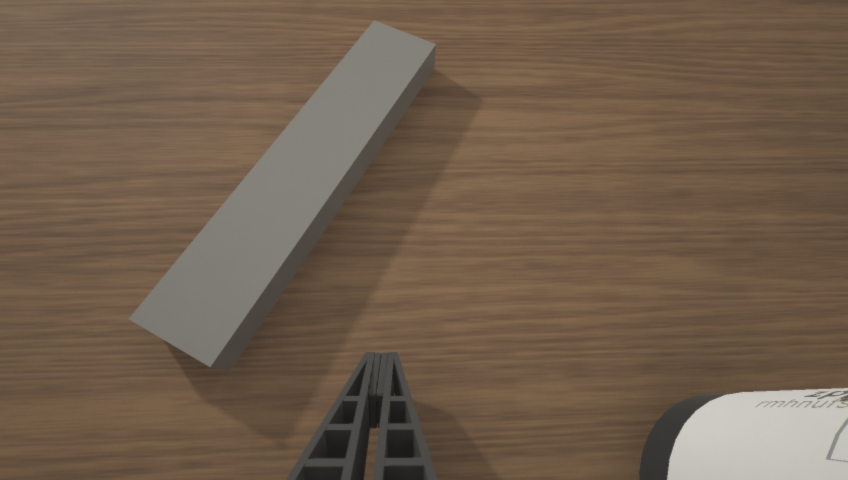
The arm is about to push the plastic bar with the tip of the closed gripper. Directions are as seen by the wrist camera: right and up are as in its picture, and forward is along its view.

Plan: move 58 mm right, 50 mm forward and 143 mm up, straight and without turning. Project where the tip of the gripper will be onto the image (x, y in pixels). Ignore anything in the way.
(517, 25)

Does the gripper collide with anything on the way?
No
